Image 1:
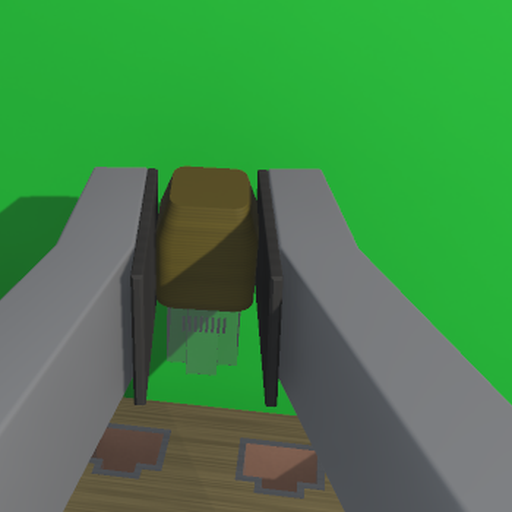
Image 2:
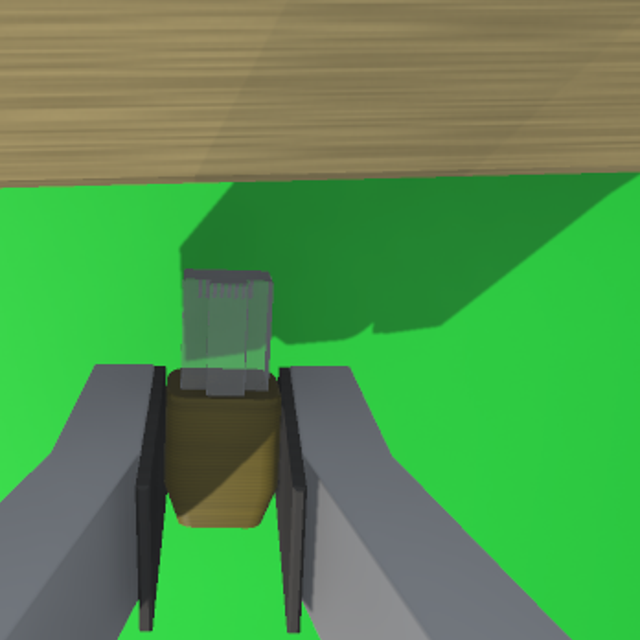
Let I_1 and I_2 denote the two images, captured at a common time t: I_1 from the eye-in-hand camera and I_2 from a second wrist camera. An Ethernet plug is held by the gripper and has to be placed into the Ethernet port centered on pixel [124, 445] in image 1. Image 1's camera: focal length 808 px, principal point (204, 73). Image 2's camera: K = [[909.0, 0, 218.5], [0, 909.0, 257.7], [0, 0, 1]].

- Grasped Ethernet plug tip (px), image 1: (202, 349)
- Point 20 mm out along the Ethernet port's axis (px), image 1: (122, 347)
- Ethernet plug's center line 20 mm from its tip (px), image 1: (206, 257)
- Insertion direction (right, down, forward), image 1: [-0.01, 0.95, 0.30]
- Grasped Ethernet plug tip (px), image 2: (227, 274)
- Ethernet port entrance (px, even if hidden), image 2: (337, 141)
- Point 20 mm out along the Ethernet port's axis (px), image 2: (328, 289)
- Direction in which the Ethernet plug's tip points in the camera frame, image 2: [0.04, -0.98, -0.20]
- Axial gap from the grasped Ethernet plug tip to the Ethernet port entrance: 18.7 mm
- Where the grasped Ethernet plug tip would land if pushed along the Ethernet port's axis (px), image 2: (230, 136)
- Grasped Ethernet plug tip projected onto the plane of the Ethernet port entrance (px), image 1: (201, 440)

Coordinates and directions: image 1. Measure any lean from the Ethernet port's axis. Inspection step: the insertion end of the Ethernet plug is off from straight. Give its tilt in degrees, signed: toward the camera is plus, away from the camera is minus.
-11°

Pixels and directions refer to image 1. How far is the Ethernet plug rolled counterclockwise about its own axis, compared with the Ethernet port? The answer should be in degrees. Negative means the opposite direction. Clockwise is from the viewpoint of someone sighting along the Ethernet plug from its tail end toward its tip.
5

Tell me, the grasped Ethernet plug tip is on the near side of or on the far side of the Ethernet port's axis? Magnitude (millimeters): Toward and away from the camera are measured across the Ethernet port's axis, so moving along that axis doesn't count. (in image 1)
0.8 mm to the far side

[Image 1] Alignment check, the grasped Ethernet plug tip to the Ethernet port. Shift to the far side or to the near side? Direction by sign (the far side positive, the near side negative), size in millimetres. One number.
-0.8
